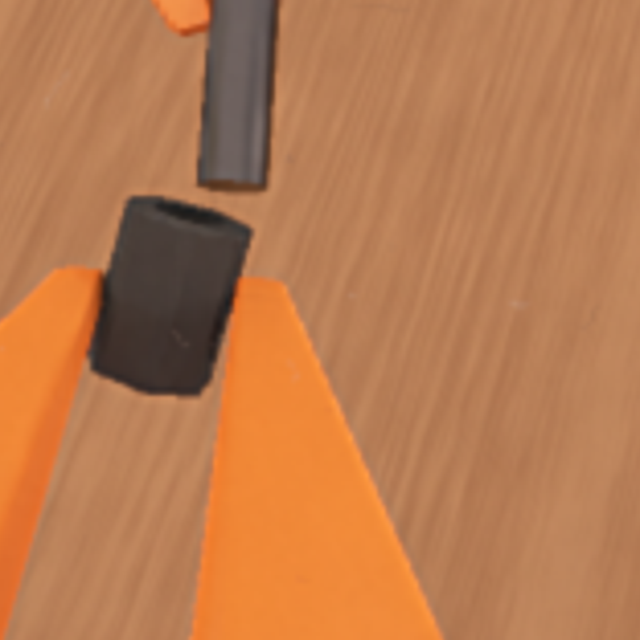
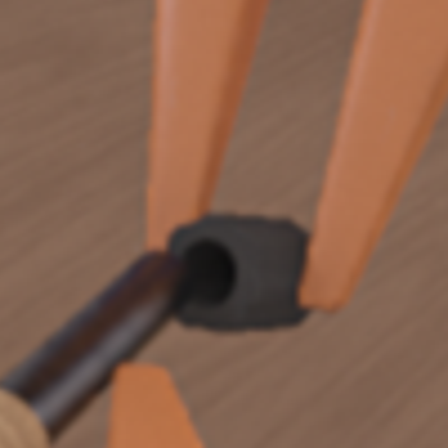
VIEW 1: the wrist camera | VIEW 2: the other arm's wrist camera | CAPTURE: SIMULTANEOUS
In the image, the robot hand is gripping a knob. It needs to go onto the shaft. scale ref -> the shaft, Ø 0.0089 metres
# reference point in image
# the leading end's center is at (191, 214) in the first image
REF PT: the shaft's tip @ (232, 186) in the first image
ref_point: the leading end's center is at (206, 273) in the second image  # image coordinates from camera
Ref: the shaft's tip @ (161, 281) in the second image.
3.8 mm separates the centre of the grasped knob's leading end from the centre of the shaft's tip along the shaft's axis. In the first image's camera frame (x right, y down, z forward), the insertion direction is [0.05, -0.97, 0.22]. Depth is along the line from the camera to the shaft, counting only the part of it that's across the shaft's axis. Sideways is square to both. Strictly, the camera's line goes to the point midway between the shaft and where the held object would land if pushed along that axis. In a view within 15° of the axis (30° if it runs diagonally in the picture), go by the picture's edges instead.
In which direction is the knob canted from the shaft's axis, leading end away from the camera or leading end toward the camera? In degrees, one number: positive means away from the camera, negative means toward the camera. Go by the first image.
-20

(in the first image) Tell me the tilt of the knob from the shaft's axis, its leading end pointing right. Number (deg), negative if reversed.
+11

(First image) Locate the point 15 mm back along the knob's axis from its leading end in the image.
(159, 329)

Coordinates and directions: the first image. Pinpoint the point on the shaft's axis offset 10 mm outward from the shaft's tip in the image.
(226, 267)

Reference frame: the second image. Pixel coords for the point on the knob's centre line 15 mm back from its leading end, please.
(261, 273)

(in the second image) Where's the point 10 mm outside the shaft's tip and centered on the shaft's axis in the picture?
(190, 253)

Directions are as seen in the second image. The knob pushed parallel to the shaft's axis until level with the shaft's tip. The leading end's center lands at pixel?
(196, 284)

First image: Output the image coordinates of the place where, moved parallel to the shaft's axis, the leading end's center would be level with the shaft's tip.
(193, 183)
